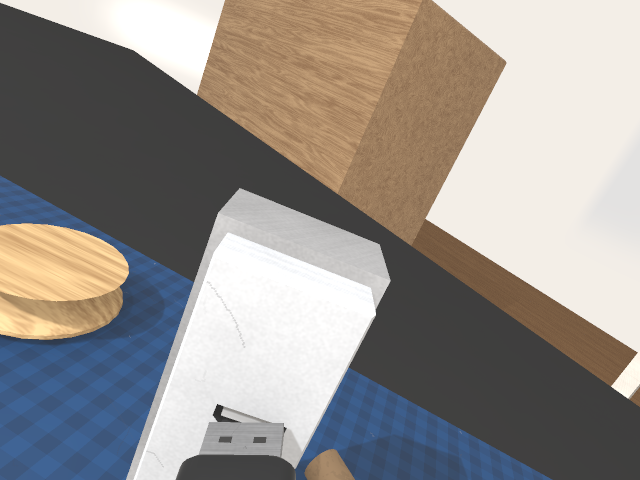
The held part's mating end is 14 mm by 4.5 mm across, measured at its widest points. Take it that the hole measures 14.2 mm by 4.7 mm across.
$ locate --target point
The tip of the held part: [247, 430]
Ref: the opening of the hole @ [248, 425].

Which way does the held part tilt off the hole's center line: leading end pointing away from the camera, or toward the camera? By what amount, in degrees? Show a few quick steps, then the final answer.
Leading end at [247, 430]
10 mm back along its center line: [237, 477]
If it were straight, that would be at [236, 475]
The difference has a component of 1.7 px away from the camera
At about 4.45 px/mm, that's 1.7 / 4.45 = 0.4 mm
Its back end leans asin(0.4 / 10) = 2° that way, so its leading end points toward the camera
Answer: Toward, 2°
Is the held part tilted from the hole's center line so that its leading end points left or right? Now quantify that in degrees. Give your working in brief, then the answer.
Leading end at [247, 430]
10 mm back along its center line: [237, 477]
If it were straight, that would be at [236, 475]
The difference has a component of 1.3 px right
At about 5.95 px/mm, that's 1.3 / 5.95 = 0.2 mm
Its back end leans asin(0.2 / 10) = 1° that way, so its leading end points left
Answer: Left, 1°
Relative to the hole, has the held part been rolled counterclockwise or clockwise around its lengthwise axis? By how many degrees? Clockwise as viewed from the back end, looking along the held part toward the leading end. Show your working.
Across its leading end, its midline runs from [210, 430] to [284, 431]
Matched to the hole, that would run from [212, 419] to [281, 441]
So it's rolled about 22° counterclockwise
Answer: Counterclockwise, 22°
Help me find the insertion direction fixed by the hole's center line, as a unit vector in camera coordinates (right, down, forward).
[0.02, -0.34, 0.94]
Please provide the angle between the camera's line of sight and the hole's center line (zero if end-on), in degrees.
44°
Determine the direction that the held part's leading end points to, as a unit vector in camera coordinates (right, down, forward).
[0.01, -0.38, 0.92]
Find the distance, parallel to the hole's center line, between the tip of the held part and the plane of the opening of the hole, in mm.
1.4 mm
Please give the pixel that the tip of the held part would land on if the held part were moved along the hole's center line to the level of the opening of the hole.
[248, 425]
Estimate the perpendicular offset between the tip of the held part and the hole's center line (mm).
0.1 mm
